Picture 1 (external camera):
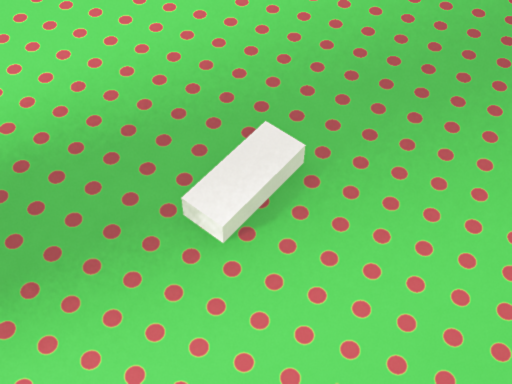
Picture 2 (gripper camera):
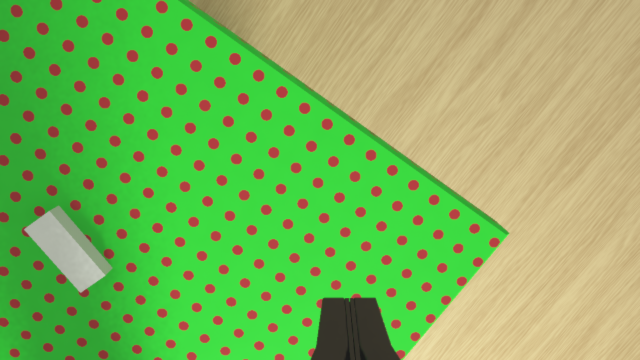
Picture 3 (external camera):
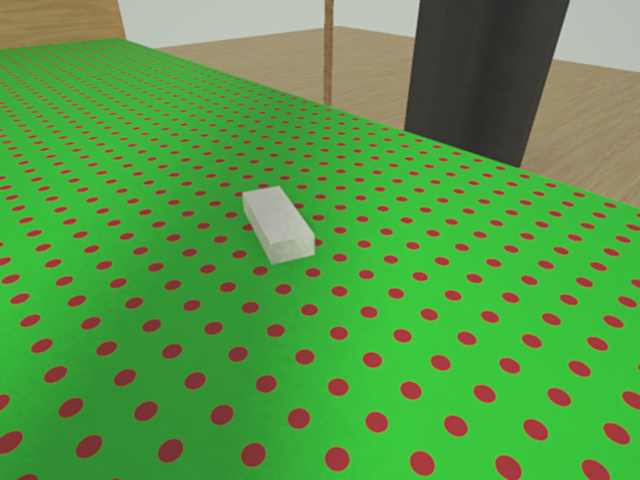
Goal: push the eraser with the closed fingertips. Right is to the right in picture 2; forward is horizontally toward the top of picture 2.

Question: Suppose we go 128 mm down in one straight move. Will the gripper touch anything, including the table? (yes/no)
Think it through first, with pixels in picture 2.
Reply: Path of the gripper's tip: [348, 321] to [333, 204]
Height above the table: 150 mm to 22 mm
Nothing is in the way.
Answer: no
